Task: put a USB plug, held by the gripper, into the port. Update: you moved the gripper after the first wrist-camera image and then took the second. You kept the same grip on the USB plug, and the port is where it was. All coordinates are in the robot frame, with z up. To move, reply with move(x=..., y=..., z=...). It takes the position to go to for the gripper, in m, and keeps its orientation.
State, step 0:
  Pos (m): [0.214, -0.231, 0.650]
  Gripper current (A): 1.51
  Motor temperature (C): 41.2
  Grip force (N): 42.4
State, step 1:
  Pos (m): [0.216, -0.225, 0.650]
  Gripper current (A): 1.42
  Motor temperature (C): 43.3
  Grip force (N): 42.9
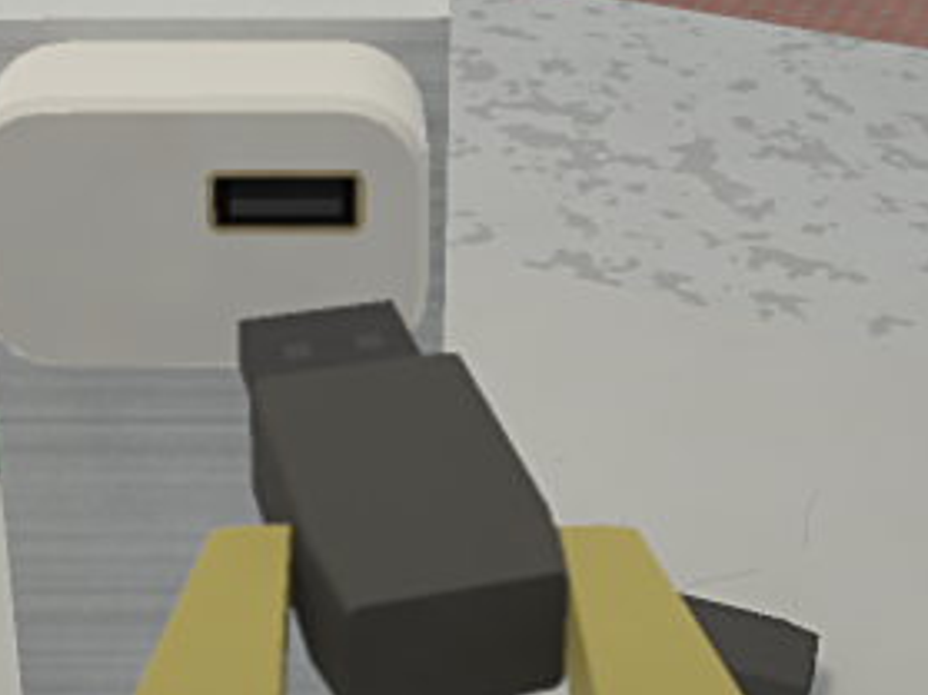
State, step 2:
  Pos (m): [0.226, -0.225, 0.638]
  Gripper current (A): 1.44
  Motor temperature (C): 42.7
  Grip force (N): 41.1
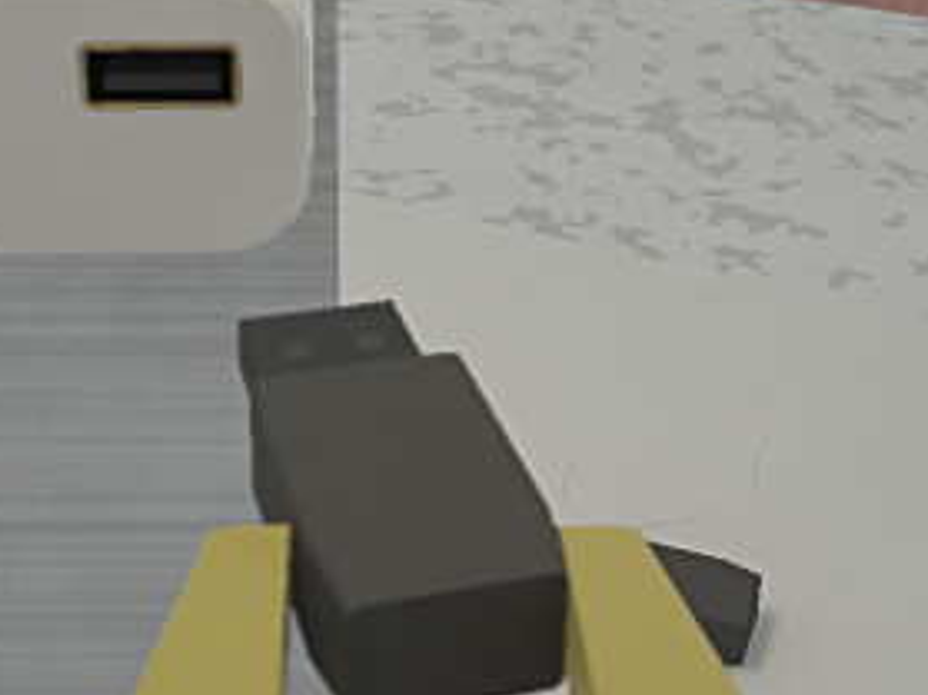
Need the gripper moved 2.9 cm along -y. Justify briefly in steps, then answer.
Now at [0.226, -0.225, 0.638]
Move by [0.000, -0.029, 0.000]
x: 0.226 + 0.000 = 0.226
y: -0.225 - 0.029 = -0.254
z: 0.638 + 0.000 = 0.638
Answer: move(x=0.226, y=-0.254, z=0.638)

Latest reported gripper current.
1.44 A

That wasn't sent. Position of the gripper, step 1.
[0.216, -0.225, 0.650]
